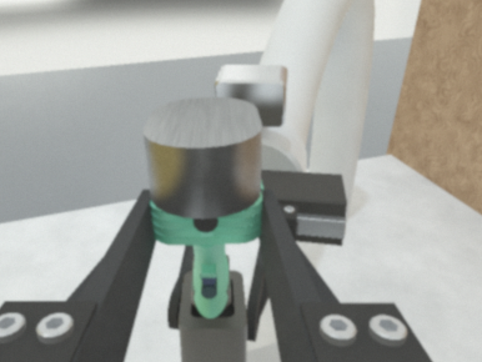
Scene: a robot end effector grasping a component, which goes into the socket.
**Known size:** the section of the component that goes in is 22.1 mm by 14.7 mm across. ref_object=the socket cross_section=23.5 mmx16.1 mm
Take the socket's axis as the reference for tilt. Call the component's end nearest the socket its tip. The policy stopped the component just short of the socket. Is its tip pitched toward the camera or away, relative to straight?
Its tip is pitched away from the camera.

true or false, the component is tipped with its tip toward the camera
false
